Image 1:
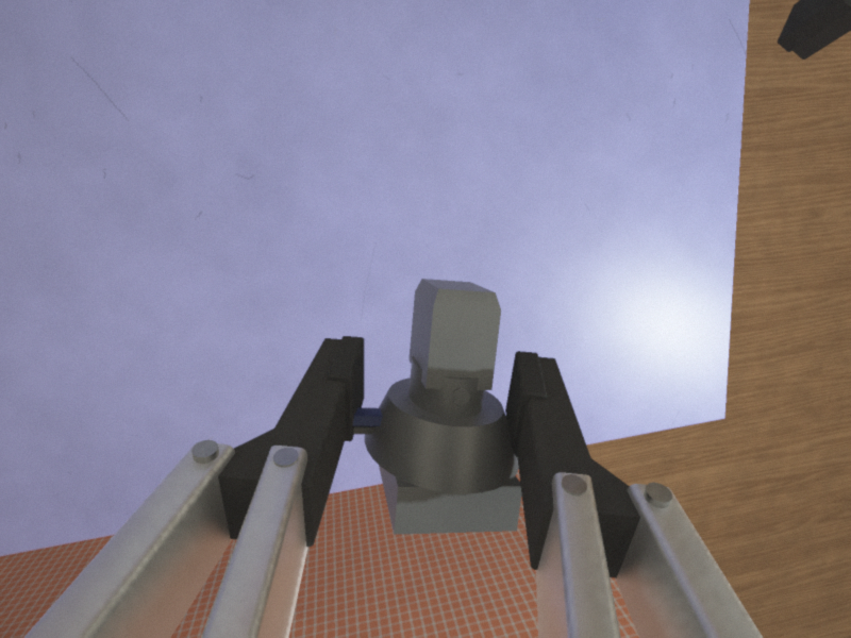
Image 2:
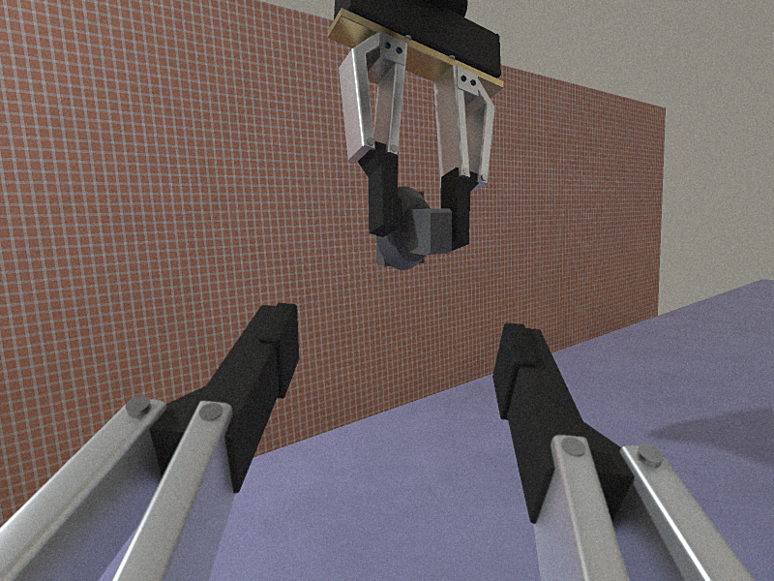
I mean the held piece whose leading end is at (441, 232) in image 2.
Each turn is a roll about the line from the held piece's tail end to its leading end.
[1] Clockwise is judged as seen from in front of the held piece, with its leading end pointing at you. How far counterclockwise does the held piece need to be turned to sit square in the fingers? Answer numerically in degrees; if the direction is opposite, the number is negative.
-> -13.6
